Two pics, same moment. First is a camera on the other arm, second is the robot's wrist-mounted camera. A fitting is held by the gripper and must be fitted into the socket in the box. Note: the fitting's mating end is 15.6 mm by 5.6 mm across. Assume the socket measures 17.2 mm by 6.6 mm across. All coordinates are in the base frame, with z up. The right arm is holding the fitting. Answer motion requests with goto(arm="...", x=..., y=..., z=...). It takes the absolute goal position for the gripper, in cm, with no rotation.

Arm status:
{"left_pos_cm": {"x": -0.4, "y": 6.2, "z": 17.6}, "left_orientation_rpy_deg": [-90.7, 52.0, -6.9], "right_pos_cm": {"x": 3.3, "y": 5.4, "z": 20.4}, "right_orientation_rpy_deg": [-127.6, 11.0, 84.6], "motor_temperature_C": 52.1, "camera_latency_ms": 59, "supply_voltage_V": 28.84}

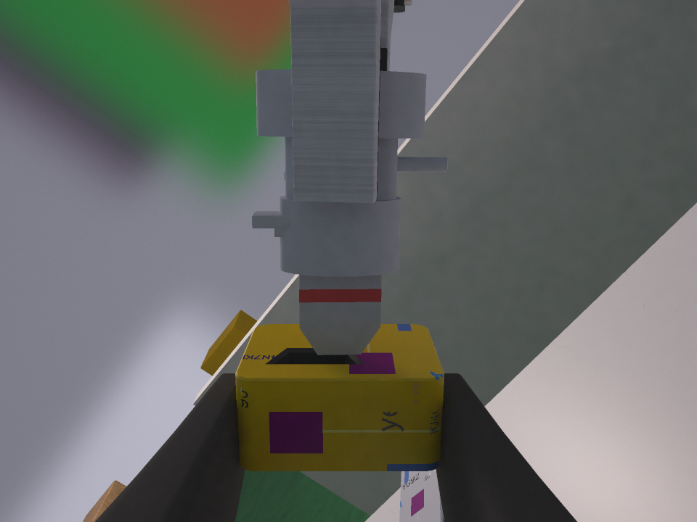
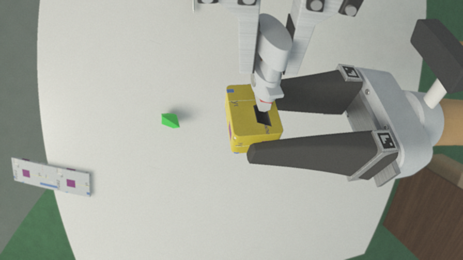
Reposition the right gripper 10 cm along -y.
goto(arm="right", x=3.3, y=-4.6, z=20.4)
